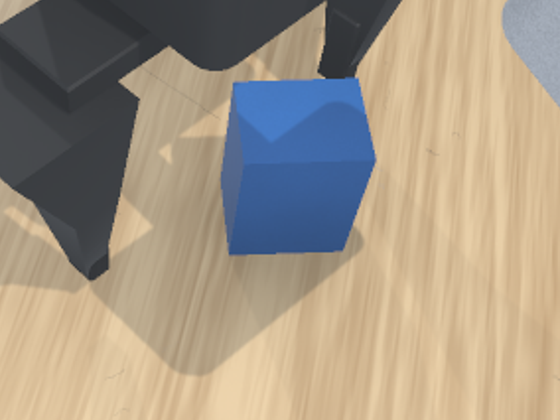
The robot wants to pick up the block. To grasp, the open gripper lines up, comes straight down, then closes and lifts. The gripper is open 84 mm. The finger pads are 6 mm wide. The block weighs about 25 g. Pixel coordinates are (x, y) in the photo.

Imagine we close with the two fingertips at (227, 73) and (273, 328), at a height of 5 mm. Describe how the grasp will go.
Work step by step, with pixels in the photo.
Way in: clear.
The fingers overlap it by 32 mm from their tips.
Width at the pads: 24 mm
Once gripped, the pads press on it about 5° from head-on.
Weight: about 25 g
Center of mass: (290, 170), 9 mm horizontally from the middle of where it's gripped
The pads can hold that.
Answer: It's held firmly, and lifts cleanly.
